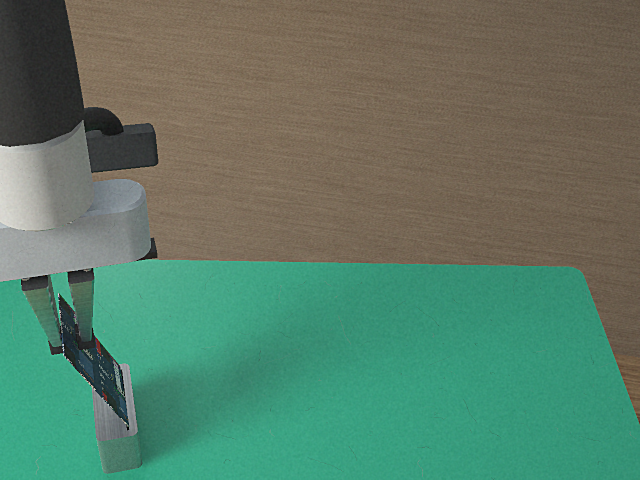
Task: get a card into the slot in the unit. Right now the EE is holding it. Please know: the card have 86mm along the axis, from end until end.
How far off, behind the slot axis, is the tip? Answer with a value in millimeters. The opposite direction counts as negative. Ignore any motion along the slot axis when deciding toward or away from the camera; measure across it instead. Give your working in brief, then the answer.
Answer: Tip at (124, 395), slot at (124, 398)
Gap along the axis ≈ 9.6 mm
Pushed straight in, it lands at (125, 404)
Its miss has a component of 5.9 px toward the viewer
Scale that way ≈ 1.12 px/mm
Offset = 5.9 / 1.12 = 5.3 mm
=> -5.3
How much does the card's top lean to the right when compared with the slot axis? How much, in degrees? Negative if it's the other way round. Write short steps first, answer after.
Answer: Tip at (124, 395)
50 mm back along its center line: (89, 355)
If it were straight, that would be at (116, 346)
The difference has a component of 28.5 px to the left
At about 1.59 px/mm, that's 28.5 / 1.59 = 17.9 mm
Its top leans asin(17.9 / 50) = 21° that way, so its tip points to the right
=> -21
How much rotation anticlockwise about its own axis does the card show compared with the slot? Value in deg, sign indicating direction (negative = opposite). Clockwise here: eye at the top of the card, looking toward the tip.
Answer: +1
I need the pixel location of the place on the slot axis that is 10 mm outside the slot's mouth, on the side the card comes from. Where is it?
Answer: (122, 389)
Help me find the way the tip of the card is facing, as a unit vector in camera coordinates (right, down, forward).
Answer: [0.30, 0.65, 0.70]
